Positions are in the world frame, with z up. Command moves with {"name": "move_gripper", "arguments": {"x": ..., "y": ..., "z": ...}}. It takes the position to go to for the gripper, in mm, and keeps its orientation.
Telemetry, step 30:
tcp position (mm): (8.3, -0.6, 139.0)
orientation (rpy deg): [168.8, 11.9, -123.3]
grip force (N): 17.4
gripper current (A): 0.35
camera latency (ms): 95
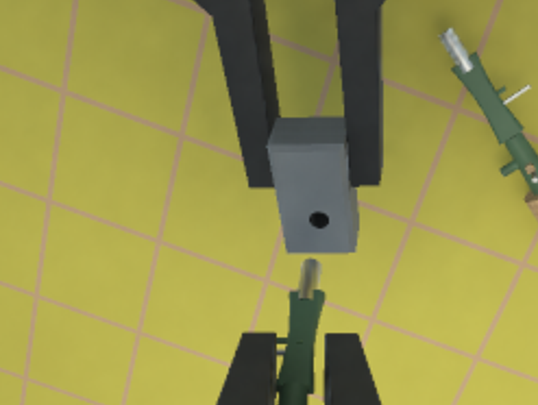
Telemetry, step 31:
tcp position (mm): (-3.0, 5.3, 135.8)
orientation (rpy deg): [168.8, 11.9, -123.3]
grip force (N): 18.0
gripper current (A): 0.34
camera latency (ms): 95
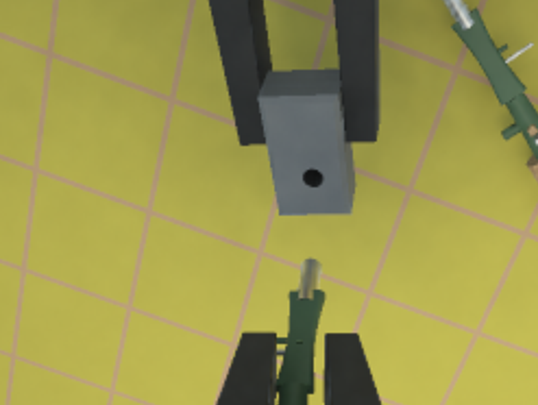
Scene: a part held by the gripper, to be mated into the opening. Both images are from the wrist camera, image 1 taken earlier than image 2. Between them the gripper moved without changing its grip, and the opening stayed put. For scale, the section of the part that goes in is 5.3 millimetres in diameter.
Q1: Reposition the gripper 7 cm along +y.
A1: {"name": "move_gripper", "arguments": {"x": -3.0, "y": 75.3, "z": 135.8}}
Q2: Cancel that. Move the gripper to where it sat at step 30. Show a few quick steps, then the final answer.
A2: Now at (-3.0, 5.3, 135.8)
Move by (11.3, -5.9, 3.2)
x: -3.0 + 11.3 = 8.3
y: 5.3 - 5.9 = -0.6
z: 135.8 + 3.2 = 139.0
Final answer: {"name": "move_gripper", "arguments": {"x": 8.3, "y": -0.6, "z": 139.0}}
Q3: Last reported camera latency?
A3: 95 ms
